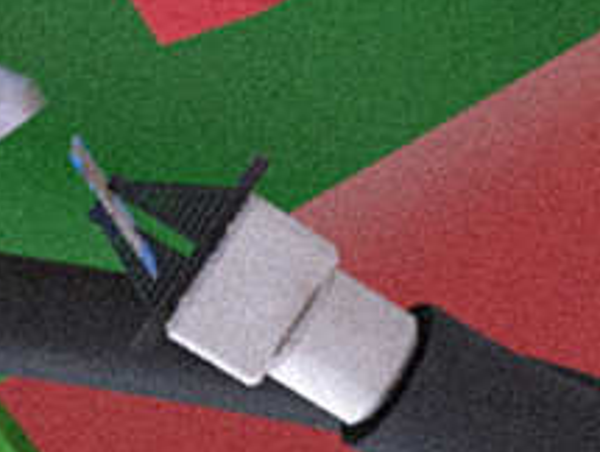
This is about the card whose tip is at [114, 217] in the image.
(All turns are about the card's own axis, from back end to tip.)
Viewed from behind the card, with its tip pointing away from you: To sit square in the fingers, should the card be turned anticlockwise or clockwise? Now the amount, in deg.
24° clockwise
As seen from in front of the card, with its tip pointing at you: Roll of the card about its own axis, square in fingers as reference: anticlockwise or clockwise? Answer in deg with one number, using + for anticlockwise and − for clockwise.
-24
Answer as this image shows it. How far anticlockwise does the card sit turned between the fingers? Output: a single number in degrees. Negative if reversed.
-24
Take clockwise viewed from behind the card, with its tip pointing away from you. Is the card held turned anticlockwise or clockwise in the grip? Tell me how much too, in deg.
24° anticlockwise
